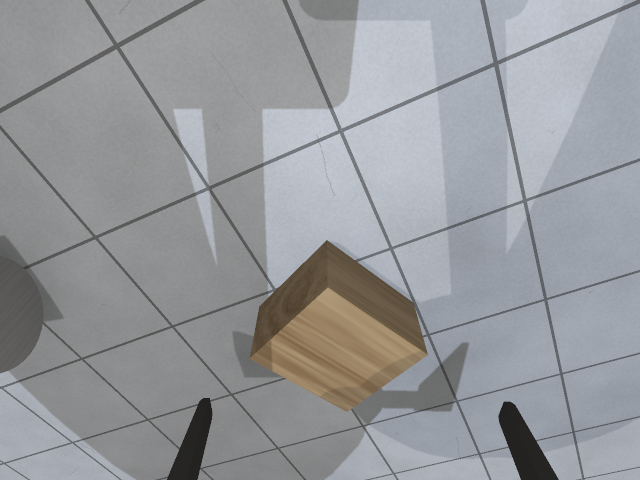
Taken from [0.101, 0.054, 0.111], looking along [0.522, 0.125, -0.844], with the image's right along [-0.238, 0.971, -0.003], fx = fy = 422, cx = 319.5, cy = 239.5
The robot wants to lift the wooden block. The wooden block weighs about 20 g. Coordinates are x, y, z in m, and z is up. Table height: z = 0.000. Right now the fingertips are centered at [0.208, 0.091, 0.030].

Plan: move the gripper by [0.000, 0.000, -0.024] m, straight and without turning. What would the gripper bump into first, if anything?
Nothing

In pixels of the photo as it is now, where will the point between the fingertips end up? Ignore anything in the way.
[351, 347]

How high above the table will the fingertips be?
0.005 m

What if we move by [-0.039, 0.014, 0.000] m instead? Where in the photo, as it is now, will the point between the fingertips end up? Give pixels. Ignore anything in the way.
[451, 324]

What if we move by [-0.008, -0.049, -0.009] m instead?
[205, 340]
